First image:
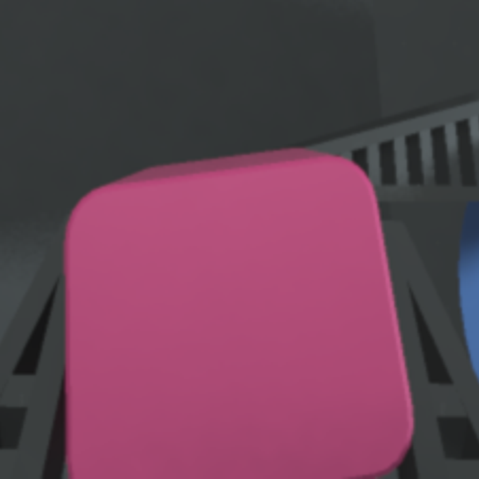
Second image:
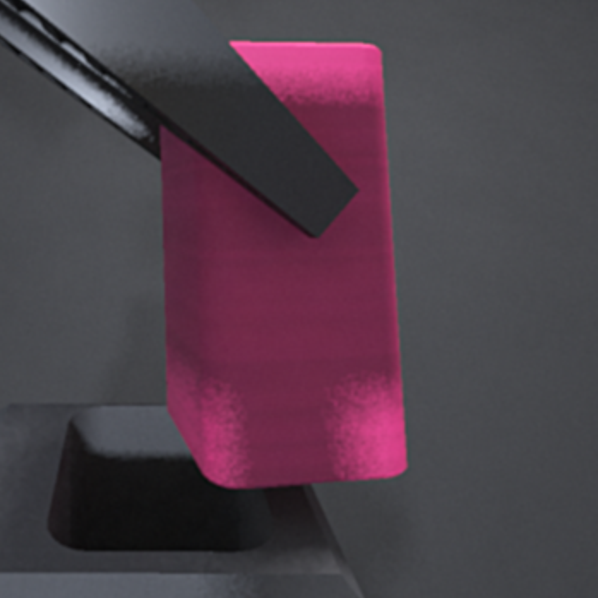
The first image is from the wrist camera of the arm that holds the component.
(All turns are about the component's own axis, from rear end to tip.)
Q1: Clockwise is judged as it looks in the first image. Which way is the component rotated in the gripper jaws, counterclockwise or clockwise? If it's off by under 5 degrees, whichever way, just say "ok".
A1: Counterclockwise

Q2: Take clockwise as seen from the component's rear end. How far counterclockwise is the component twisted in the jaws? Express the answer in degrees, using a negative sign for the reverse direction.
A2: +8

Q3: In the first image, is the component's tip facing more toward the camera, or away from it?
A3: Away
